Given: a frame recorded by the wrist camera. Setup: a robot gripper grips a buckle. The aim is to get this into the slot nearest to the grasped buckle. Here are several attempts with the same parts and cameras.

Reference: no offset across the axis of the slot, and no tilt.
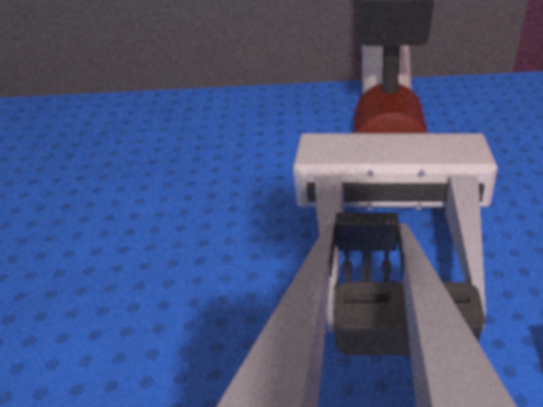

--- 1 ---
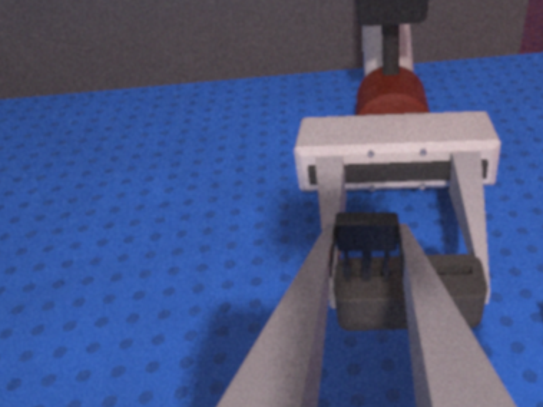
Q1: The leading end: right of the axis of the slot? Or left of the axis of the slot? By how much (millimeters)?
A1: 0 mm
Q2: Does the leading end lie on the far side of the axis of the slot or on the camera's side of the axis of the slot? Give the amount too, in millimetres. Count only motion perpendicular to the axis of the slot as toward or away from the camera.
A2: Camera's side, 6 mm
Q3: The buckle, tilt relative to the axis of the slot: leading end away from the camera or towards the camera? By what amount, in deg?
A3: 0 degrees

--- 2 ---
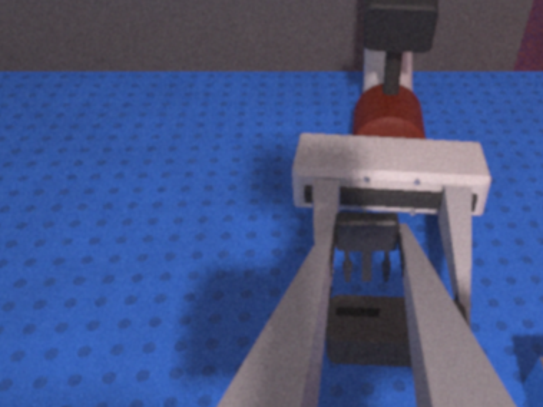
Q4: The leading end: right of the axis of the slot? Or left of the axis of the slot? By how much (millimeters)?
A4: Right, 3 mm
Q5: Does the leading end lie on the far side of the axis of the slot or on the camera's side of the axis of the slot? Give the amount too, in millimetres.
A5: Camera's side, 1 mm
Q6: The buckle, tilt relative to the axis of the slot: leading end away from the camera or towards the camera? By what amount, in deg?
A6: Towards, 3 degrees

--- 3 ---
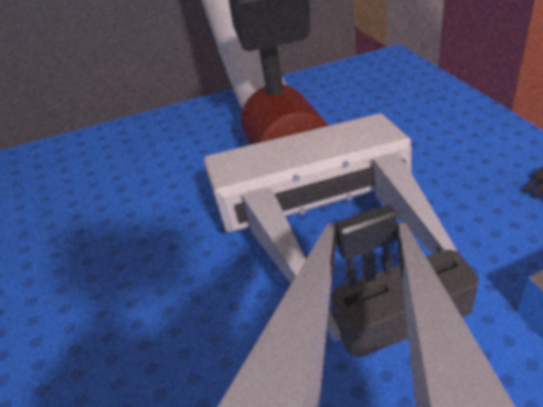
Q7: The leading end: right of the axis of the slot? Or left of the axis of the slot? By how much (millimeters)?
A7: Right, 2 mm
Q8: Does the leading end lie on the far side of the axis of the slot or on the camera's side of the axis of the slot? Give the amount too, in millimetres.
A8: Far side, 1 mm
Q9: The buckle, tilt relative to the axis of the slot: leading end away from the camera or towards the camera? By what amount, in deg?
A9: 0 degrees

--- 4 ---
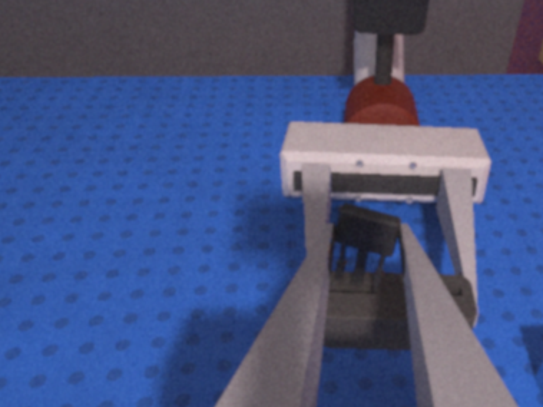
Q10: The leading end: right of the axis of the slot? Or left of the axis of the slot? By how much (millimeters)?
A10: Right, 2 mm
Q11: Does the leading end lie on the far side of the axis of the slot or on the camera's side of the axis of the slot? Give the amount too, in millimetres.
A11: Far side, 1 mm
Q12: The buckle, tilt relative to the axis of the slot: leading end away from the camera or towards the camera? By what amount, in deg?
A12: Towards, 9 degrees

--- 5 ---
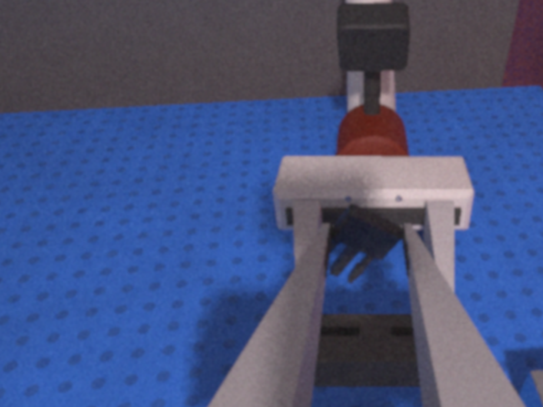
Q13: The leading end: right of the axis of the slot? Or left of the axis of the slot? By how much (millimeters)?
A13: Right, 1 mm
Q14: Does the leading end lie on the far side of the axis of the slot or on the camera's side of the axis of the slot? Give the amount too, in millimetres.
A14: Far side, 8 mm
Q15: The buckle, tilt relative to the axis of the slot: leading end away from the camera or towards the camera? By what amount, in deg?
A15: Away, 4 degrees

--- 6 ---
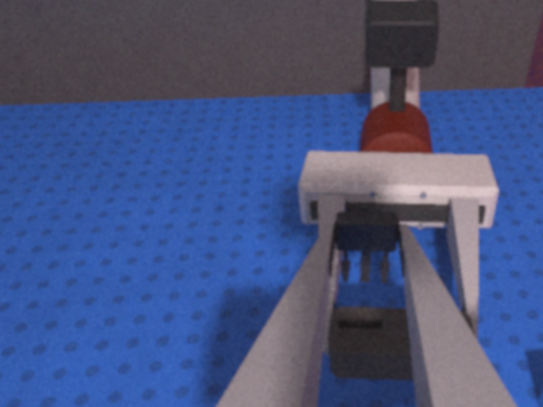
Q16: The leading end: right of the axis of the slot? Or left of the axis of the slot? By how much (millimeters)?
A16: Right, 2 mm
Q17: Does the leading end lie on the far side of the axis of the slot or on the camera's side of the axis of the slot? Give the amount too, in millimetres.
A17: Far side, 4 mm
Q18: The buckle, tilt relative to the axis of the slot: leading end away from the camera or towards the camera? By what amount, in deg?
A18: 0 degrees

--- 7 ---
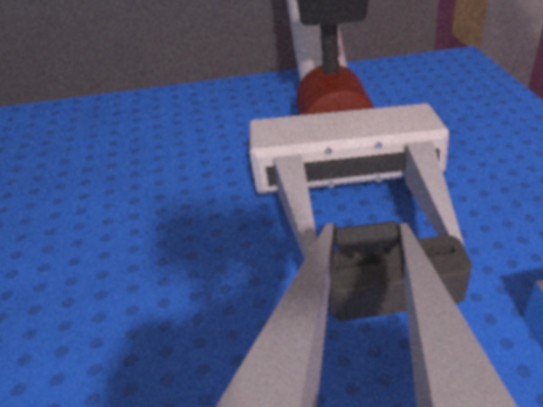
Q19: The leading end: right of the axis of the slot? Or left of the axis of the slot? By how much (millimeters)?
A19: Right, 6 mm
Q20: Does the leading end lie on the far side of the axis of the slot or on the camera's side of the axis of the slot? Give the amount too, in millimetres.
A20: Far side, 1 mm
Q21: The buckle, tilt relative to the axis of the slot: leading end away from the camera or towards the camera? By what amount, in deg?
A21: Away, 34 degrees
